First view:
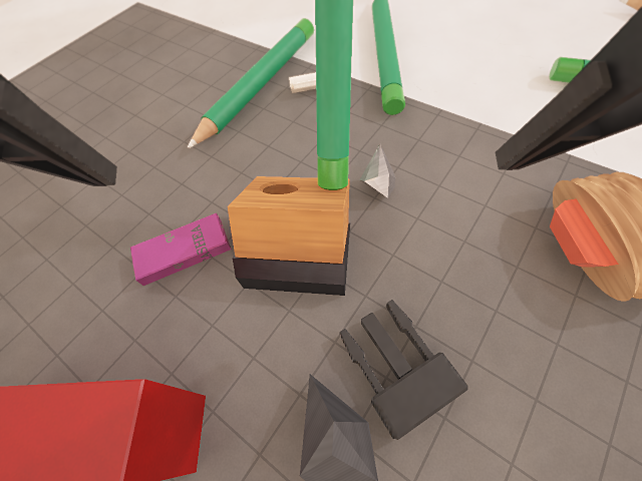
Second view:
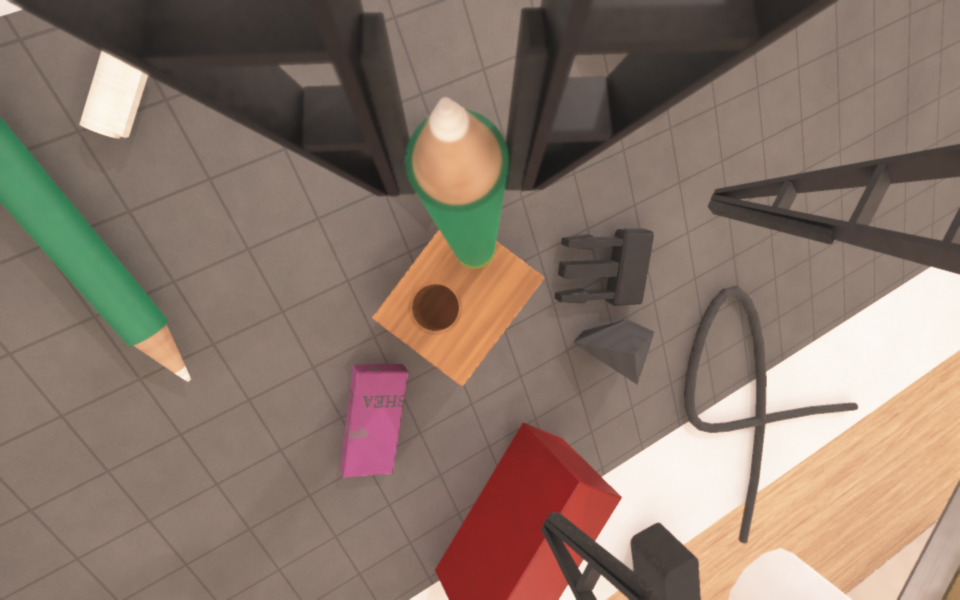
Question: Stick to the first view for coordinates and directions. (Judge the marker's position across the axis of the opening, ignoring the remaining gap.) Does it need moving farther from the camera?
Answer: Yes.
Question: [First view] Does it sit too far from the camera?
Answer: No.
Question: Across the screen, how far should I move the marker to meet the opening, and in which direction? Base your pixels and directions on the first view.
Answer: 24 mm to the left
